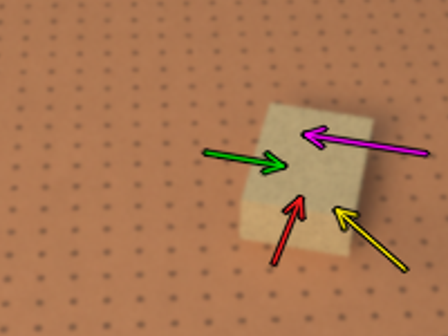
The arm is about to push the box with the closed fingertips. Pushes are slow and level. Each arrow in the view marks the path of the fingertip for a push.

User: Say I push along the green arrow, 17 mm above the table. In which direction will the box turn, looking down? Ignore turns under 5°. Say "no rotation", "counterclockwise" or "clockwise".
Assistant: no rotation
